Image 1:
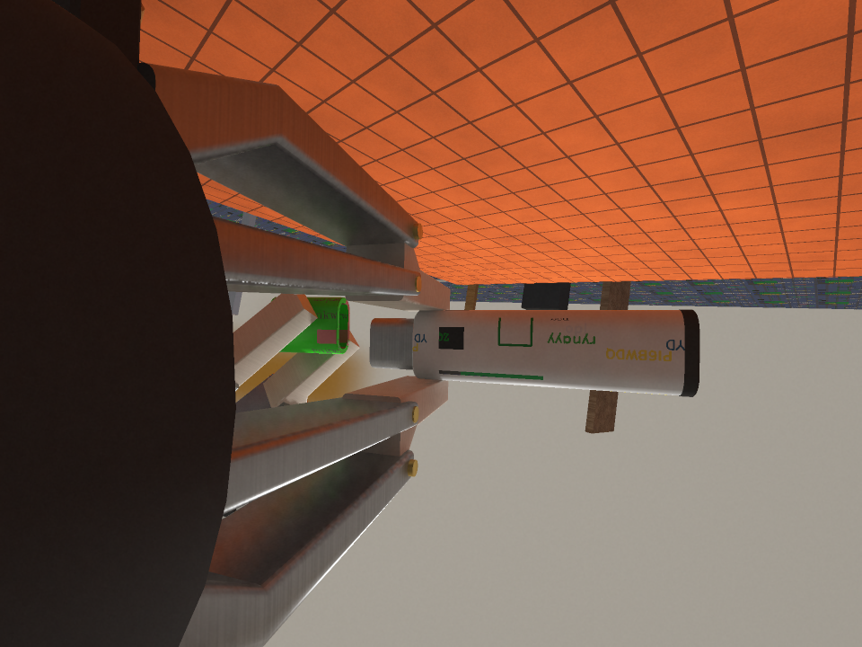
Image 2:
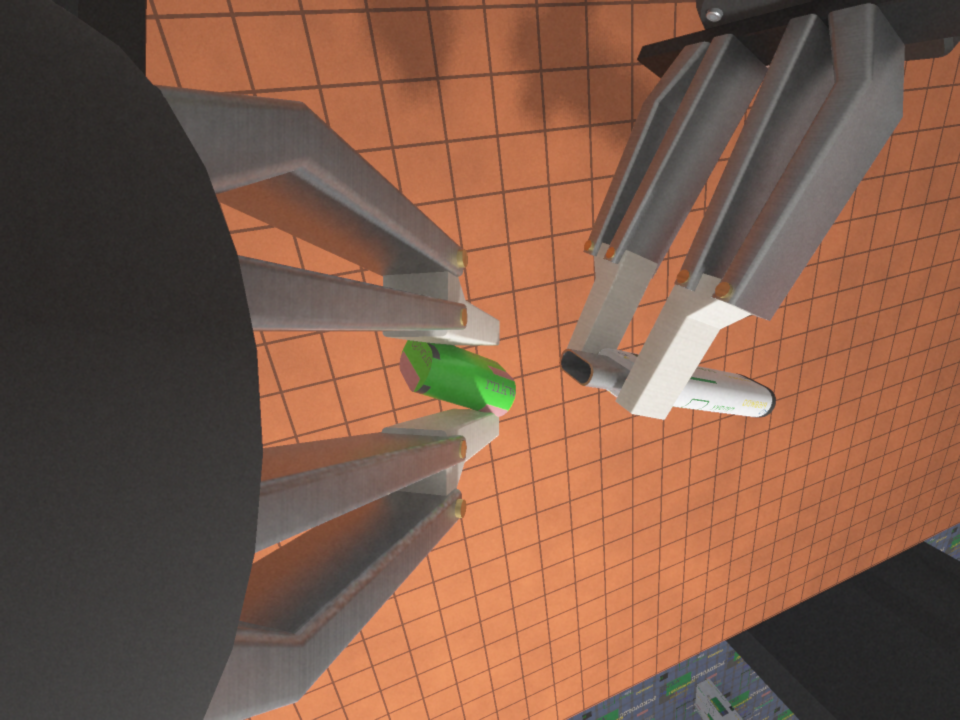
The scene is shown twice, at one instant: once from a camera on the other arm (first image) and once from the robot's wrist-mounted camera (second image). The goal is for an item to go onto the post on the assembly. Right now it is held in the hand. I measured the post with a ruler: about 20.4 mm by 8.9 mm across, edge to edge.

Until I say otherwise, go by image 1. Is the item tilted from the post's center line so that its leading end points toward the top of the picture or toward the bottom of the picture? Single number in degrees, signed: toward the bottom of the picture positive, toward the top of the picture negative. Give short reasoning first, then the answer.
Leading end at (343, 325)
10 mm back along its center line: (323, 325)
If it were straight, that would be at (325, 325)
The difference has a component of 0.0 px toward the bottom of the picture
At about 2.09 px/mm, that's 0.0 / 2.09 = 0.0 mm
Its back end leans asin(0.0 / 10) = 0° that way
=> 0

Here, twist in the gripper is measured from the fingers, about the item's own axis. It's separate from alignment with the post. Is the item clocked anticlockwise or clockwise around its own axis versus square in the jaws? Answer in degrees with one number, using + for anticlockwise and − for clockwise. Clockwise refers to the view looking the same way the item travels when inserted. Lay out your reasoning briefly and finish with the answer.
Across its leading end, its midline runs from (343, 354) to (344, 297)
Square in the fingers, that would run from (338, 351) to (349, 301)
So it's rolled about 27° clockwise
=> -27

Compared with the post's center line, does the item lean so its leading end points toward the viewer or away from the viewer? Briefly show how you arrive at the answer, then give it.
Leading end at (343, 325)
10 mm back along its center line: (323, 325)
If it were straight, that would be at (325, 325)
The difference has a component of 2.3 px toward the viewer
At about 1.26 px/mm, that's 2.3 / 1.26 = 1.8 mm
Its back end leans asin(1.8 / 10) = 10° that way, so its leading end points away from the viewer
=> away

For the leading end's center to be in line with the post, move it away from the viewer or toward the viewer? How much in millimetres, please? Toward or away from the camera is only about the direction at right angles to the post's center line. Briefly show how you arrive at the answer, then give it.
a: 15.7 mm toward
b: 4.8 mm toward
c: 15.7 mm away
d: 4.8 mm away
Image 1: leading end at (343, 325), post at (375, 342)
Image 2: leading end at (495, 387), post at (575, 366)
Let g be the gap along the axis, d the offset away from image 1's camera, and s the offset downward in image 1
s ≈ -7.2 mm
In image 1 it looks 15.0 mm out along the axis: 0.88 g - 0.48 d - 0.01 s = 15.0
In image 2 it looks 12.6 mm across the axis (down is positive): 0.95 d + 0.32 s = 12.6
Solving: g = 25.5 mm, d = 15.7 mm
=> a
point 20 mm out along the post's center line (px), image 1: (333, 341)
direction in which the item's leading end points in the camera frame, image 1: [0.98, 0.02, -0.17]
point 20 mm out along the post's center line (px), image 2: (531, 359)
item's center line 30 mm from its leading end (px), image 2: (425, 364)
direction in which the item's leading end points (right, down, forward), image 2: [0.80, 0.30, 0.52]
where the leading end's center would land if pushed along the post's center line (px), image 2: (550, 394)
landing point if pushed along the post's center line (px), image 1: (392, 326)

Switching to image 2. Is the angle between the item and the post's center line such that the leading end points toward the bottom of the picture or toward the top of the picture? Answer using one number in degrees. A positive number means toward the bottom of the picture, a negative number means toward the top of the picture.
10

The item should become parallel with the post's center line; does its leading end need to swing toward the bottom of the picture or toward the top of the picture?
up

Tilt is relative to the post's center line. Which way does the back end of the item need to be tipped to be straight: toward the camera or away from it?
The back end needs to be tipped away from the camera.

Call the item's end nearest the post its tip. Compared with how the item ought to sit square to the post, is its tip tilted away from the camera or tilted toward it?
Away from the camera
